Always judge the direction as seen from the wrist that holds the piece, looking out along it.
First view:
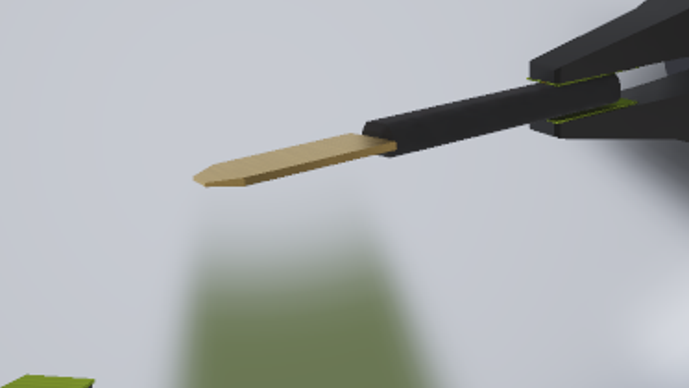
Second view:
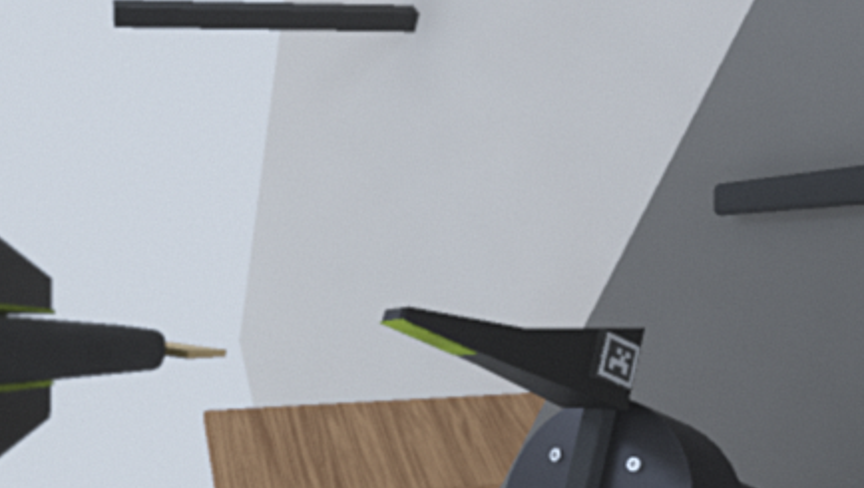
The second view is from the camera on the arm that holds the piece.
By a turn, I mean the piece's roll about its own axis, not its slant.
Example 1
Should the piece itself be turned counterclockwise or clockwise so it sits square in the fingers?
counterclockwise
